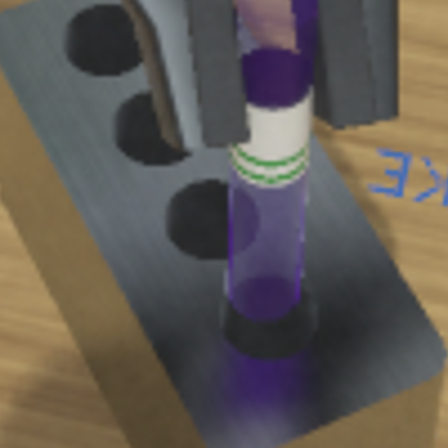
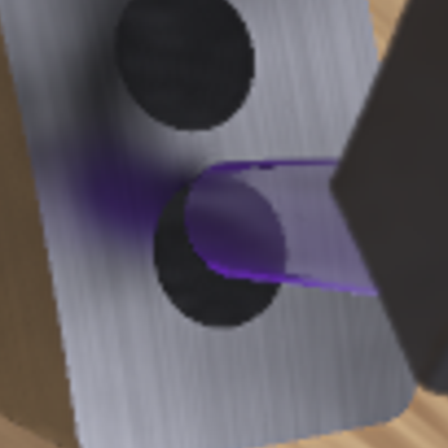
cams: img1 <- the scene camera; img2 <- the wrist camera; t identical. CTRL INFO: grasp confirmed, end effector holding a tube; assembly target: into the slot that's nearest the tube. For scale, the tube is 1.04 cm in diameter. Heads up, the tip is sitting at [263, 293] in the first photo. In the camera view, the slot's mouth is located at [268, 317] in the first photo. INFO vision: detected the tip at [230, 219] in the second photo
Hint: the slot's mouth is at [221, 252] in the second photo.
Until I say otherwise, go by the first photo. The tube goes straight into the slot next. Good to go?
Not yet. Swing the tube's back end 2° nearer to the camera, pivoting on its tip. Shift the tube 3.0 mm nearer to the camera. Then slide it straight in.
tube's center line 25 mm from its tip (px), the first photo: [268, 188]
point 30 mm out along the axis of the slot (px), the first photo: [274, 199]
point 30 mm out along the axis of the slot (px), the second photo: [407, 288]
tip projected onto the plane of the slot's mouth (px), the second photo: [223, 218]
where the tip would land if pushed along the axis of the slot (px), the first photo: [263, 298]

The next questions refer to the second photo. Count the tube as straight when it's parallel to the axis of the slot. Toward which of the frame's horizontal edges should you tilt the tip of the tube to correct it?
Toward the top edge

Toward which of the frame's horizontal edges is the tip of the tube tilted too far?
Toward the bottom edge
